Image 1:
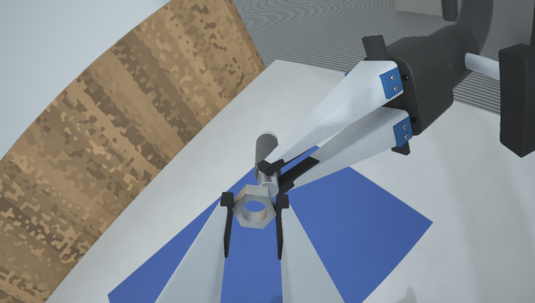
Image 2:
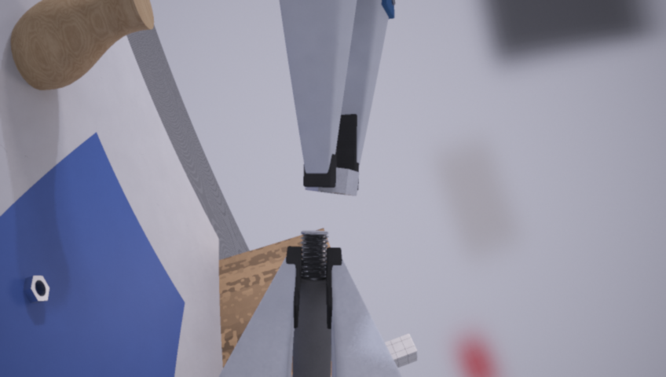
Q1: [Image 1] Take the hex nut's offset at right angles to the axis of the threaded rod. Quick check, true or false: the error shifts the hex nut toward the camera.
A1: True
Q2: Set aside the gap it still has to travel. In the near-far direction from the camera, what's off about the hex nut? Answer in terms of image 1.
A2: It's too near the camera.
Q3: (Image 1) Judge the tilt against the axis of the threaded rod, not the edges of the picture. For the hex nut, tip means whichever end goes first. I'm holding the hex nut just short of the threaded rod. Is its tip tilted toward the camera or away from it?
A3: Away from the camera.
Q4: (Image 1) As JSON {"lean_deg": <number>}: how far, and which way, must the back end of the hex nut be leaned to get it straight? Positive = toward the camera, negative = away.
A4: {"lean_deg": -5}
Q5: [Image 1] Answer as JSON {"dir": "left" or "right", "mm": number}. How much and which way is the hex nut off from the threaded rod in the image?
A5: {"dir": "left", "mm": 7}
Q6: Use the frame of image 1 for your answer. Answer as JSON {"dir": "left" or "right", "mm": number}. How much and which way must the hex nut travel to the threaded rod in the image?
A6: {"dir": "right", "mm": 7}
